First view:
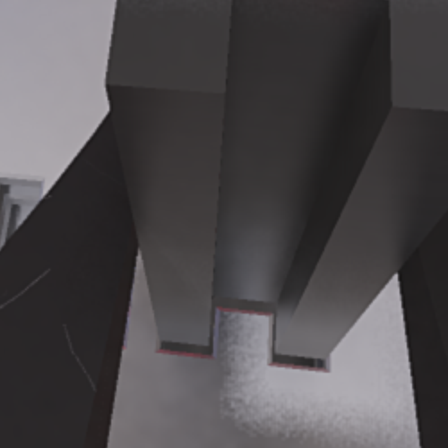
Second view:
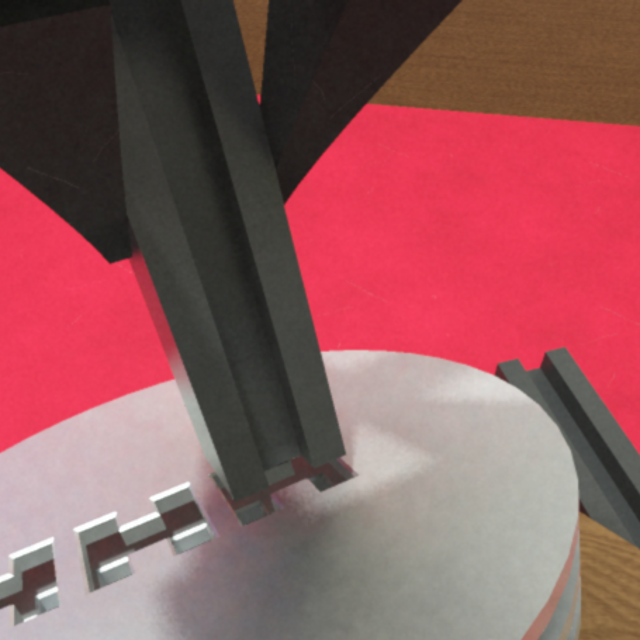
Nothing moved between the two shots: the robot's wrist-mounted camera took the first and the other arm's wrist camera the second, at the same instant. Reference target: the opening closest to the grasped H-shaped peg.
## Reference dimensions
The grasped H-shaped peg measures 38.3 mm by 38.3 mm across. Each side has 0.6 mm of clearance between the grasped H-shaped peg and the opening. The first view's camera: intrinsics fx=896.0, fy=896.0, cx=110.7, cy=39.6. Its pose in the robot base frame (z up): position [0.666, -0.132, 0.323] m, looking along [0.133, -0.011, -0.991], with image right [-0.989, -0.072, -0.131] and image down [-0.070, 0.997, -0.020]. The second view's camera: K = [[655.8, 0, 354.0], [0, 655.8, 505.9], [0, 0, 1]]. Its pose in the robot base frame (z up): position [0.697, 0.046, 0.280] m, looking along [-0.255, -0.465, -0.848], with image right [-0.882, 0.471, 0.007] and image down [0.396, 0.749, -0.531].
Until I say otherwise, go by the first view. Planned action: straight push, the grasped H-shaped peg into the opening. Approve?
Yes. It's lined up and straight, so push it straight in.
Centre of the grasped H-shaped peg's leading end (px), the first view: (246, 267)
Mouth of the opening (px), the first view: (246, 275)
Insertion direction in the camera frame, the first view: [0.08, 0.47, 0.88]
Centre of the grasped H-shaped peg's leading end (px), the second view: (272, 455)
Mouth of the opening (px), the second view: (279, 474)
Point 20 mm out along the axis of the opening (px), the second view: (263, 423)
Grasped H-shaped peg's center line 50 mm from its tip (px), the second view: (225, 309)
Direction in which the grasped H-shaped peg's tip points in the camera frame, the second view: [0.21, 0.81, 0.55]
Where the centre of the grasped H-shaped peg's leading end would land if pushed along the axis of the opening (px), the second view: (278, 475)
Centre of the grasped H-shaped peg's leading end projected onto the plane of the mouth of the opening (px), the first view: (244, 275)

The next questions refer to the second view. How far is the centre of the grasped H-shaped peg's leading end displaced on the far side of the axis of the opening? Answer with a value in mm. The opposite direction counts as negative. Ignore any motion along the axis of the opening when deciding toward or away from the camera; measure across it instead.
-0.1
